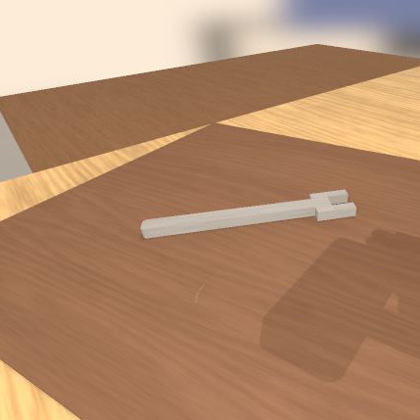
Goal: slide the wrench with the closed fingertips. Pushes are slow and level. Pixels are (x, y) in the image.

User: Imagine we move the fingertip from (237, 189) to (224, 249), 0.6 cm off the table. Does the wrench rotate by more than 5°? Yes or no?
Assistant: Yes

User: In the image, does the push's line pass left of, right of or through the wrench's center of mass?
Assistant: Left of it

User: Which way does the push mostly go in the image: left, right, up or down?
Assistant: down
